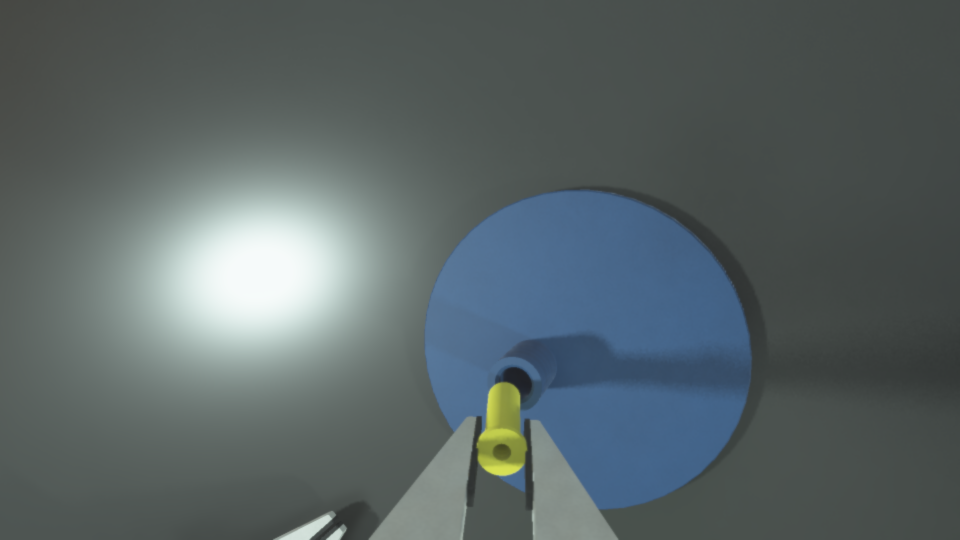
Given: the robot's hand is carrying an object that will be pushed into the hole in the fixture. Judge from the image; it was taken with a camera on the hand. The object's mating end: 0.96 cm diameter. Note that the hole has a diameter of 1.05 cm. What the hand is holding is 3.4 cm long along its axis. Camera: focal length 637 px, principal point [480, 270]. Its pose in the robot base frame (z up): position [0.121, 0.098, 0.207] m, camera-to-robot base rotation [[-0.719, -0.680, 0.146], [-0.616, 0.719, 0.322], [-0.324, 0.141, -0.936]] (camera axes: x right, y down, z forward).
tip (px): [504, 397]
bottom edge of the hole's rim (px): [514, 401]
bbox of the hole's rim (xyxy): [497, 367, 531, 401]
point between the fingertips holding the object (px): [502, 424]
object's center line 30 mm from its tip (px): [502, 444]
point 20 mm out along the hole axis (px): [494, 407]
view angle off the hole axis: 24°
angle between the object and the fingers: 0°
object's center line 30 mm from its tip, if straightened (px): [470, 435]
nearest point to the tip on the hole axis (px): [512, 386]
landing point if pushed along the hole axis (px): [505, 395]
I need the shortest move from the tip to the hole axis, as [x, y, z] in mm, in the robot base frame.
[0.4, -4.4, 0.0]
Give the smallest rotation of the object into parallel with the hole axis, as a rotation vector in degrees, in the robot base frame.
[-7, 14, 0]
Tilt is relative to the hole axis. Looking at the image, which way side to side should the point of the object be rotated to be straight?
Right
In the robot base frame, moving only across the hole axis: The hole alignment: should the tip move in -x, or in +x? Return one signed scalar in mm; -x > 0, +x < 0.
-0.4
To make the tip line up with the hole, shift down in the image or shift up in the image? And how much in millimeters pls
up, 3.6 mm
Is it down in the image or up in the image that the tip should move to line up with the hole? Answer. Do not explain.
up
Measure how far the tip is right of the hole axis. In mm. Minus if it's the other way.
-2.6
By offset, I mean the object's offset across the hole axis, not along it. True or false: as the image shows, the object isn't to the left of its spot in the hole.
False
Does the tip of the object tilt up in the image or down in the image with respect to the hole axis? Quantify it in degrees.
up, 4°
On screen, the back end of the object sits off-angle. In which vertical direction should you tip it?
Up
